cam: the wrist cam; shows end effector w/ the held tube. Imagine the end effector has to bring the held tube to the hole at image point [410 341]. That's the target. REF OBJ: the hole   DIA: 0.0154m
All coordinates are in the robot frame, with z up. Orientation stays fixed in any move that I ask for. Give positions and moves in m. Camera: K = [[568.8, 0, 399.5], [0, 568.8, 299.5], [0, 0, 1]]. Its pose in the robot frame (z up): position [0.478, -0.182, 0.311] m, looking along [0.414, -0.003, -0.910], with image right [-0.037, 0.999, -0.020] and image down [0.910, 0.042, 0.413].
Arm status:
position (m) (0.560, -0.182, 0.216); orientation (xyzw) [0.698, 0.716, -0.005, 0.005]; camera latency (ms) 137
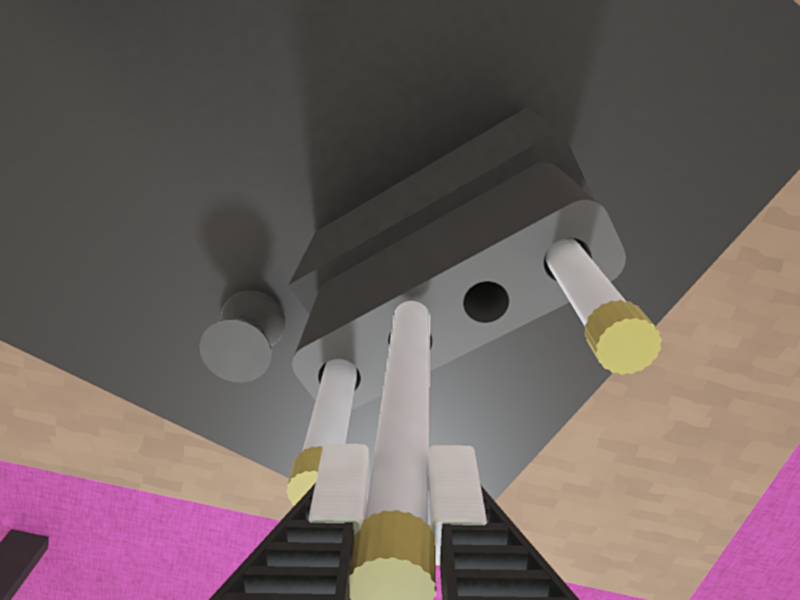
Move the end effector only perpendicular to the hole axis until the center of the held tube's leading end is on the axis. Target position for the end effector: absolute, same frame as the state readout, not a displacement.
(0.572, -0.182, 0.216)

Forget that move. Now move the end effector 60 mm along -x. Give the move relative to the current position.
(-0.060, 0.000, 0.000)
